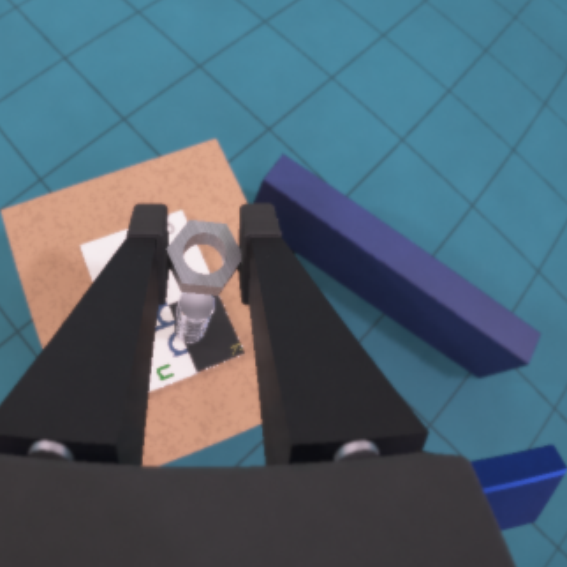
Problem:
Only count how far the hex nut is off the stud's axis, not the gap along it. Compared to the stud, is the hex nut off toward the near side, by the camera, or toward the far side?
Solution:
Toward the far side, 8 mm.
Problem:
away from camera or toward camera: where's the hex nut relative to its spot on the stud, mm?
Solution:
away from camera, 8 mm
